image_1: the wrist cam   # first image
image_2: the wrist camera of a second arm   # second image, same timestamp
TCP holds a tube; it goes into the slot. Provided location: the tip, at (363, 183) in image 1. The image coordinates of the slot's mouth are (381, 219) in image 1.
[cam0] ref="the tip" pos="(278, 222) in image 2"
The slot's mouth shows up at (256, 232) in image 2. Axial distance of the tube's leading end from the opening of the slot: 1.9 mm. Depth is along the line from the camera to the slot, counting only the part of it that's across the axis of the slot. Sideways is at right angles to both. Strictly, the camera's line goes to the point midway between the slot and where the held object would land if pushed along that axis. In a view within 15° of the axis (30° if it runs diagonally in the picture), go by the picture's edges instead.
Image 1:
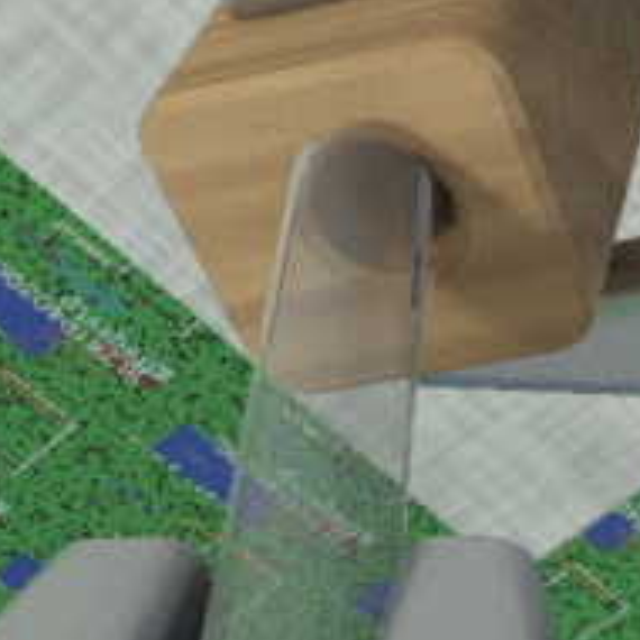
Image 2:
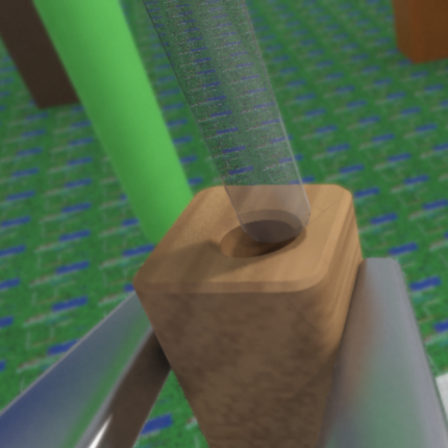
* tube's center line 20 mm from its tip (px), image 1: (340, 352)
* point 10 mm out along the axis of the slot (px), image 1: (344, 299)
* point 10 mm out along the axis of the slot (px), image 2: (234, 158)
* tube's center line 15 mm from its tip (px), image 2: (236, 112)
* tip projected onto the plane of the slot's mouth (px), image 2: (281, 234)
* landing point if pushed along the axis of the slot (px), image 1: (370, 169)
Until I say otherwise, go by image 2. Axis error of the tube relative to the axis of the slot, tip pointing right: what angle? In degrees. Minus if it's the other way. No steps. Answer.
5
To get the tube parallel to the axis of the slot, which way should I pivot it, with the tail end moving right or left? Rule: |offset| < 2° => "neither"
right
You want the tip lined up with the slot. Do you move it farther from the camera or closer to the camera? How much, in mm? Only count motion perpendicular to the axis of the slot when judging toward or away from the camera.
2.0 mm farther
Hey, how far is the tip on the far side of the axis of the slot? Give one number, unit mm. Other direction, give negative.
-2.0
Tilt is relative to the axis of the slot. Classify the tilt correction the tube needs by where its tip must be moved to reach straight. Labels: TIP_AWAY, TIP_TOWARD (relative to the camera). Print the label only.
TIP_TOWARD
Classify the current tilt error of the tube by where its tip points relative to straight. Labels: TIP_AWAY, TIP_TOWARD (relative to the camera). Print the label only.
TIP_AWAY
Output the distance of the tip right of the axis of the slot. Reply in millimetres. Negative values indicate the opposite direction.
2.9
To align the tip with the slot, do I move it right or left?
left
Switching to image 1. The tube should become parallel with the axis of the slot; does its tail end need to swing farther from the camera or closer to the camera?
farther
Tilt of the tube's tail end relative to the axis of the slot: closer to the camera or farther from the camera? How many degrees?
5° closer
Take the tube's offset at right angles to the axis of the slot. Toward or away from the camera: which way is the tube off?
Toward the camera
